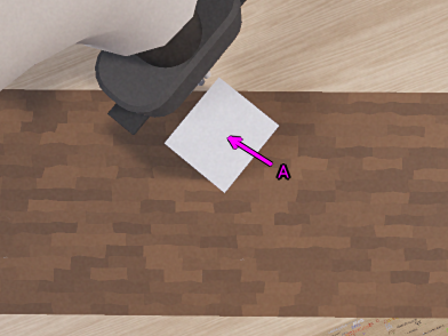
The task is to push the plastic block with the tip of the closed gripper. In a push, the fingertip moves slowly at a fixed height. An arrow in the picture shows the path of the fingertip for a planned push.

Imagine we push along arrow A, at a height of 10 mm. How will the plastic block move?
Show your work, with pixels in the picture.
The push goes from (270, 163) to (230, 138).
In the picture, it goes mostly left.
The center of mass is at (224, 135).
The push's line passes through the center of mass.
Pushing left, through the center of mass, slides it with almost no turn.
Answer: It slides along with almost no turn.
